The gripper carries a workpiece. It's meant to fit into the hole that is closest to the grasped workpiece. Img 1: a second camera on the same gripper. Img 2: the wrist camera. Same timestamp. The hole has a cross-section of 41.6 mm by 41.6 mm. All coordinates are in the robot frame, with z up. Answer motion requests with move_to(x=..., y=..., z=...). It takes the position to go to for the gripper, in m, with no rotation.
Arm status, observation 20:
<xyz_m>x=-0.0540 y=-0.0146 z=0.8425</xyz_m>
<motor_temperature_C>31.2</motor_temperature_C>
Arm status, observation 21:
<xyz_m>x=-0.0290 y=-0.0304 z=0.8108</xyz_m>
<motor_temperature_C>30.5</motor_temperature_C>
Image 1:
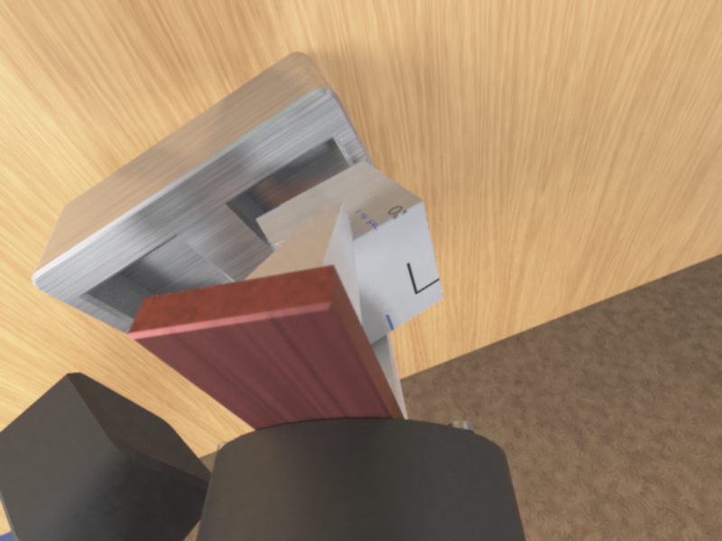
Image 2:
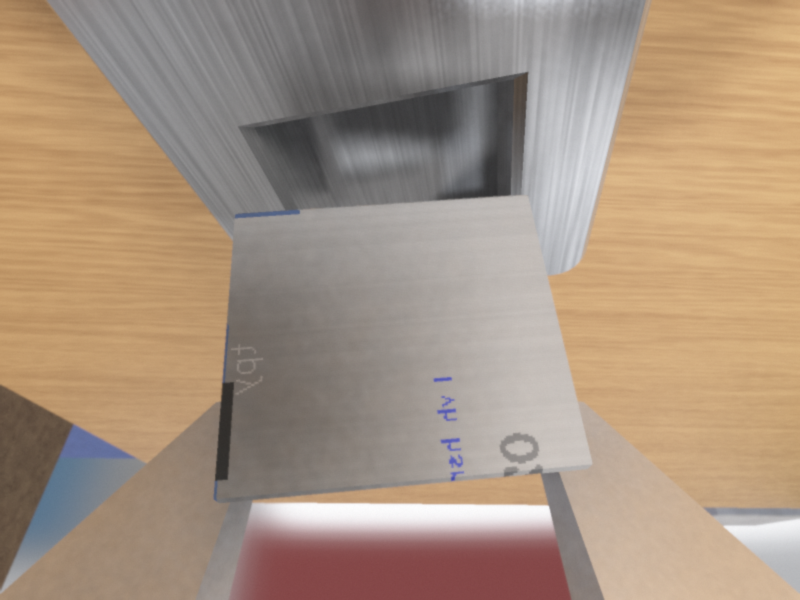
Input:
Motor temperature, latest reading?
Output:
30.5 C

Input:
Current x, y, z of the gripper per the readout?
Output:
x=-0.0290 y=-0.0304 z=0.8108

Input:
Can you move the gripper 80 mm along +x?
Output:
move_to(x=0.0510, y=-0.0304, z=0.8108)

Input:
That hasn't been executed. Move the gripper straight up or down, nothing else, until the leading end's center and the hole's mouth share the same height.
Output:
move_to(x=-0.0290, y=-0.0304, z=0.7986)
